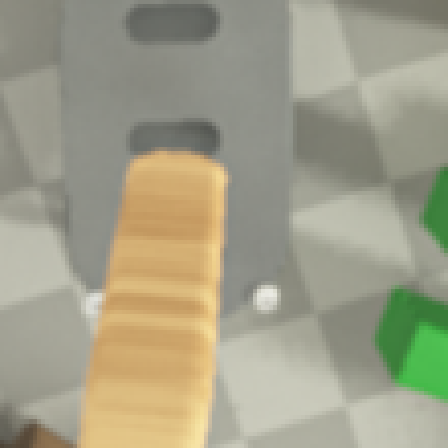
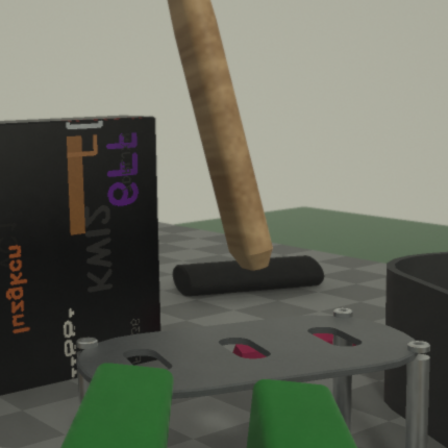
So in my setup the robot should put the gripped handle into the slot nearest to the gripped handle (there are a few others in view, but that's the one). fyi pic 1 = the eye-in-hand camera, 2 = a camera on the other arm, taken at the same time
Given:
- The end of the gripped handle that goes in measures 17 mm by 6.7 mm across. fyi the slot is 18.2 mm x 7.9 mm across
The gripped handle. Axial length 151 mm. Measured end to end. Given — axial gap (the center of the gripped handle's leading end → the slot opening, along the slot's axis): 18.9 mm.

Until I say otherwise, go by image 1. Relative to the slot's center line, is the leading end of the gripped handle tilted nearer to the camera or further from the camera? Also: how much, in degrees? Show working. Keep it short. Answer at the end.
If it were straight, the gripped handle would be seen about 21° from end-on
It's seen about 33° from end-on
Its back end leans 33 - 21 = 12° further from the camera, so its leading end points nearer to the camera
=> Nearer, 12°
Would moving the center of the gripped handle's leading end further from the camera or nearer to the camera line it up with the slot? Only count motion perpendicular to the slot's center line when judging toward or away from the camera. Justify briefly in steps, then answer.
Image 1: leading end at (178, 162), slot at (174, 140)
Image 2: leading end at (254, 266), slot at (244, 347)
Let g be the gap along the axis, d the offset away from image 1's camera, and s the offset to the right in image 1
s ≈ 0.3 mm
In image 1 it looks 3.8 mm out along the axis: 0.34 g + 0.94 d = 3.8
In image 2 it looks 18.5 mm out along the axis: 0.96 g - 0.14 d - 0.25 s = 18.5
Solving: g = 18.9 mm, d = -2.8 mm
=> Further
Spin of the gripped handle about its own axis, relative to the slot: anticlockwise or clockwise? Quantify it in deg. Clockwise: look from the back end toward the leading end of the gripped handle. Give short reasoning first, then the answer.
Across its leading end, its midline runs from (150, 159) to (206, 164)
Matched to the slot, that would run from (150, 161) to (206, 163)
So it's rolled about 4° clockwise
=> Clockwise, 4°
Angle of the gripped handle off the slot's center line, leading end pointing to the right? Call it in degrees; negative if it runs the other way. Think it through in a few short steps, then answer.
Leading end at (178, 162)
50 mm back along its center line: (152, 360)
If it were straight, that would be at (196, 296)
The difference has a component of 52.5 px to the left
At about 7.3 px/mm, that's 52.5 / 7.3 = 7.2 mm
Its back end leans asin(7.2 / 50) = 8° that way, so its leading end points to the right
=> 8
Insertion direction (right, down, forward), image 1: [-0.03, -0.19, 0.98]
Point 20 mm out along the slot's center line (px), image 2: (243, 263)
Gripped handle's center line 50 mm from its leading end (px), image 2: (200, 51)
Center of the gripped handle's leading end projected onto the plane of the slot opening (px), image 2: (255, 346)
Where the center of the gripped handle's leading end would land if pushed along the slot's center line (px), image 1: (173, 126)
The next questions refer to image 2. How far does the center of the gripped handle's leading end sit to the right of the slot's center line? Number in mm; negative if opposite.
2.6
